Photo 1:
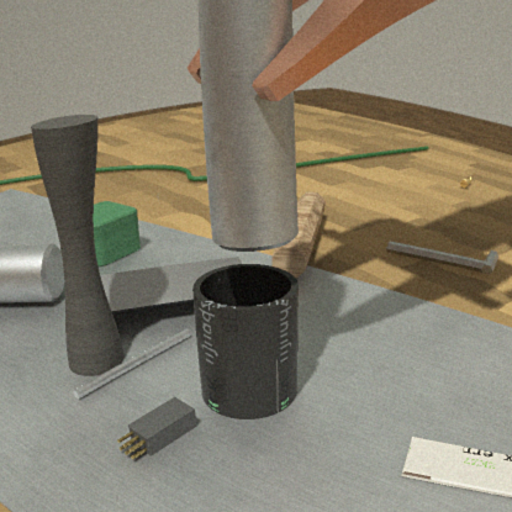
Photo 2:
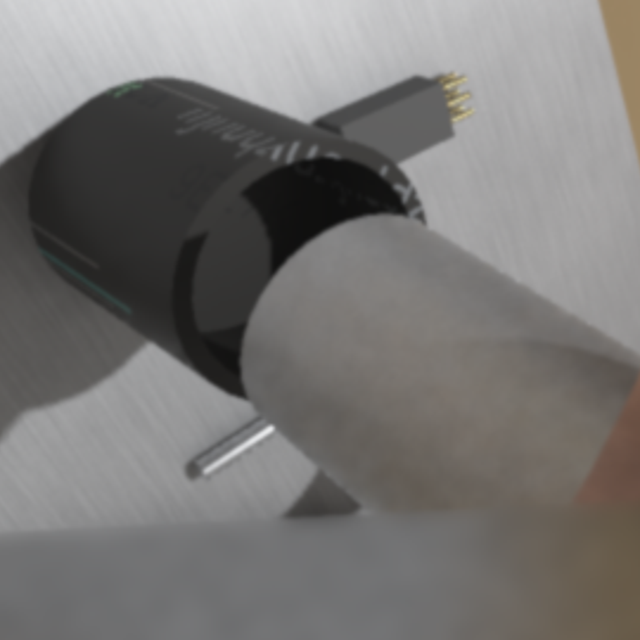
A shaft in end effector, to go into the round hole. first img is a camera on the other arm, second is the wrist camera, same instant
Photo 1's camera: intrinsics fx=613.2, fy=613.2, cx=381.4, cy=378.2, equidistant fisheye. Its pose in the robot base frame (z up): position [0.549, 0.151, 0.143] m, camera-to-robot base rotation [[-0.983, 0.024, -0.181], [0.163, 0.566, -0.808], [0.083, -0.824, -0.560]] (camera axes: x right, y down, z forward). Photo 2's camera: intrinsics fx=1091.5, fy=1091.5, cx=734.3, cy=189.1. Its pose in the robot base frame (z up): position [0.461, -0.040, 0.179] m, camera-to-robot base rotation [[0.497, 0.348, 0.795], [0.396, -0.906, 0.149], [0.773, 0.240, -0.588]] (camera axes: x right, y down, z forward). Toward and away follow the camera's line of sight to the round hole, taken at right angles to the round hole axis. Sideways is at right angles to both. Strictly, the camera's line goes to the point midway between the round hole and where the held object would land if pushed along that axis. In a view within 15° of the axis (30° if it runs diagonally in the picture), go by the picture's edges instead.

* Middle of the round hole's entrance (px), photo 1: [245, 285]
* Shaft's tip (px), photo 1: [255, 240]
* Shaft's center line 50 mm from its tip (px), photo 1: [247, 98]
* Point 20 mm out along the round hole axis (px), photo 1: [244, 233]
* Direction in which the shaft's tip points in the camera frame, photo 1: [-0.01, 0.87, 0.49]
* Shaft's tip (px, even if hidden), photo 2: [348, 320]
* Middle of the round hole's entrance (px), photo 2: [312, 272]
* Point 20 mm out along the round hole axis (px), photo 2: [397, 316]
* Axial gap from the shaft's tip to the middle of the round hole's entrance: 16.3 mm
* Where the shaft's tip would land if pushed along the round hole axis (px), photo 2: [281, 283]
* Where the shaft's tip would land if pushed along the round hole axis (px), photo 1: [256, 281]
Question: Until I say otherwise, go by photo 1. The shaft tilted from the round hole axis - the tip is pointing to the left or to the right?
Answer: Right
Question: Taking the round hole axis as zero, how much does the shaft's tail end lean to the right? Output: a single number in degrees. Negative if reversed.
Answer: -3
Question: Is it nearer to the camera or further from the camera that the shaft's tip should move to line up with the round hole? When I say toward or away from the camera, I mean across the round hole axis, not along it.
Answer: Nearer
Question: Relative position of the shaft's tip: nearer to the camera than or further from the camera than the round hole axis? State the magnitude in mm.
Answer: Further, 2.6 mm
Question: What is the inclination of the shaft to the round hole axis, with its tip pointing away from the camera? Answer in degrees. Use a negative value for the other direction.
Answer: -6
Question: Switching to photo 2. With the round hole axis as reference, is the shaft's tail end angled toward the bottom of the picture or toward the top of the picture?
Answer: Down
